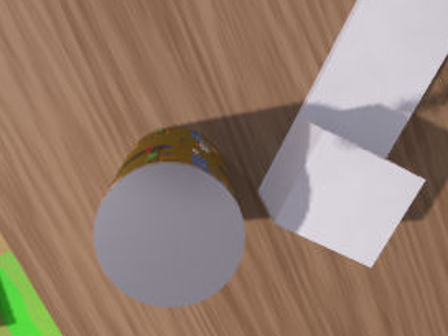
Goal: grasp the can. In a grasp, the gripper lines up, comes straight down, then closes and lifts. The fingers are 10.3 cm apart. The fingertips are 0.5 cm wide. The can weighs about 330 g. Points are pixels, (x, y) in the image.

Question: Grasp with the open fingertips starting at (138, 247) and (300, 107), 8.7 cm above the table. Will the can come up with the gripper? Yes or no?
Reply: No
